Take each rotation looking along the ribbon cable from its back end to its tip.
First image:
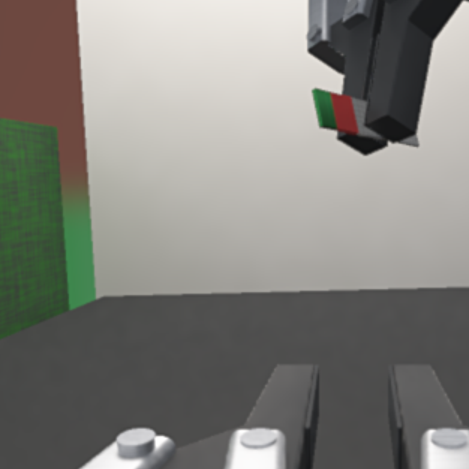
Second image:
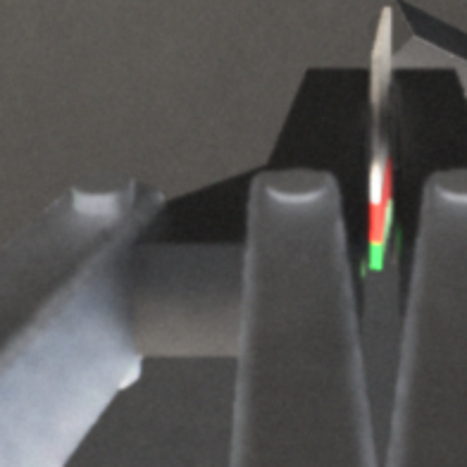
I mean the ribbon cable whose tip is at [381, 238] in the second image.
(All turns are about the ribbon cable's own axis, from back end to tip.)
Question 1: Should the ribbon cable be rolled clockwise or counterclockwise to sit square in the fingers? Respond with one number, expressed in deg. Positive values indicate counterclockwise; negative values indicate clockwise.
8.3
